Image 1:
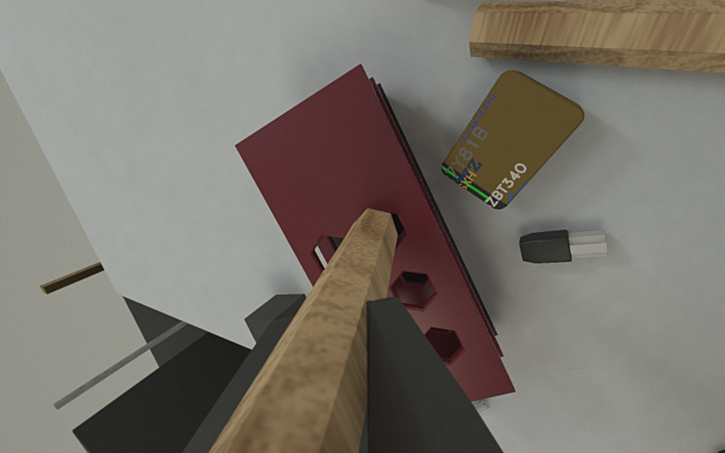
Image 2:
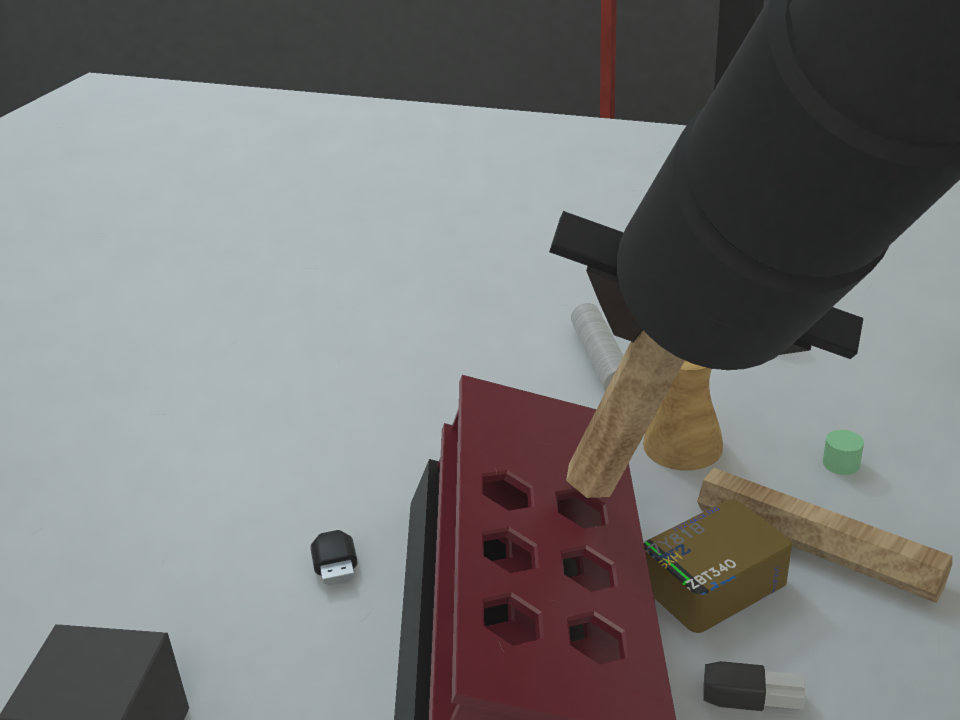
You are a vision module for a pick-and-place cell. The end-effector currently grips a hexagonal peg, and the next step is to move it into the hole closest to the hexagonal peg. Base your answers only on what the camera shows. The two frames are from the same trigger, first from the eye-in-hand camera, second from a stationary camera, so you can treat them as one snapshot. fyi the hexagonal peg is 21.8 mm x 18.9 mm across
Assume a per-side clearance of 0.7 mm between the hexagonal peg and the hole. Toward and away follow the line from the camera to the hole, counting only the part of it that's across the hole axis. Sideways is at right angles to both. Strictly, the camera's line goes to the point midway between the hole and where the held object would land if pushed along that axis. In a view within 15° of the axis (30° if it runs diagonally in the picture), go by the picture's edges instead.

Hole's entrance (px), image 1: (383, 232)
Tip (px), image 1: (375, 229)
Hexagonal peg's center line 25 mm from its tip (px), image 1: (366, 250)
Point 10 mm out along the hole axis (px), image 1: (380, 238)
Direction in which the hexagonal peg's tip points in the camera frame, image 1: [0.17, -0.33, 0.93]
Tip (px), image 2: (589, 480)
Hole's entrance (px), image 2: (581, 507)
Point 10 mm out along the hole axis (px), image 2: (590, 489)
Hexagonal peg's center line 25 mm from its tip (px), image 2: (612, 436)
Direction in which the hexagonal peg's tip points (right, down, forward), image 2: [-0.31, 0.75, 0.58]
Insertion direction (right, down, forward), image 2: [-0.30, 0.80, 0.52]
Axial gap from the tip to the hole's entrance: 10.7 mm
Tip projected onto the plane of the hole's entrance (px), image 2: (580, 499)
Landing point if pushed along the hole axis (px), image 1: (378, 223)

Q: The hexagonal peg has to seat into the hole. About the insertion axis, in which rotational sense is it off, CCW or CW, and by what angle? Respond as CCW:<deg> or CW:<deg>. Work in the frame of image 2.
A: CW:9

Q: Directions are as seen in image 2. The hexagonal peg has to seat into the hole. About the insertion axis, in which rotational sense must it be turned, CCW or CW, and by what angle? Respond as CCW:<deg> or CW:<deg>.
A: CCW:9

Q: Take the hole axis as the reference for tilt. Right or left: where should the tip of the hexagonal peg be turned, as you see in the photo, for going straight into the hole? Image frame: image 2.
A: right

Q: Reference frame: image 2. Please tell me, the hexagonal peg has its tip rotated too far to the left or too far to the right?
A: Too far to the left.

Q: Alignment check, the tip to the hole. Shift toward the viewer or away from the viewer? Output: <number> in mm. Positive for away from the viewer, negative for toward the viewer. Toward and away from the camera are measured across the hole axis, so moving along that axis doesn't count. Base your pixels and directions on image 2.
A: -4.7

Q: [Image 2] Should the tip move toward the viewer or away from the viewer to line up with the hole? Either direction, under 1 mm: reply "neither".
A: Toward

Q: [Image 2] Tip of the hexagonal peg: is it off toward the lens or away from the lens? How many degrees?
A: Away from the lens, 4°

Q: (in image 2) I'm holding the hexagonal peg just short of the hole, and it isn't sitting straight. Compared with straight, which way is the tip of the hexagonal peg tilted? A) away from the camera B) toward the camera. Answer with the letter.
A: A
